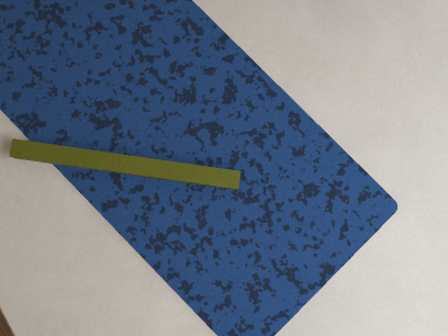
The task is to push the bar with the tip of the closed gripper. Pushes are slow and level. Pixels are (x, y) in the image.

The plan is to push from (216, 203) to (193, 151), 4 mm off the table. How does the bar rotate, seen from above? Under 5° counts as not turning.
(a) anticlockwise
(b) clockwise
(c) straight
a
